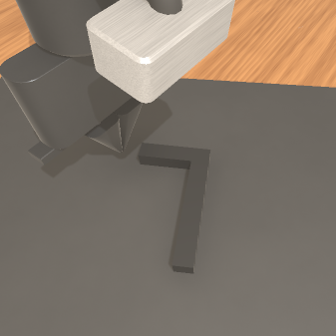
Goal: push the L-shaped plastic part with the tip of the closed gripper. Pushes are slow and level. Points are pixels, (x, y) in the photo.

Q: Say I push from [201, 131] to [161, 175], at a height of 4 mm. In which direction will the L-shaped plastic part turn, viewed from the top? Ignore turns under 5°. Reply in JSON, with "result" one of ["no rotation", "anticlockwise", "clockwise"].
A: {"result": "anticlockwise"}
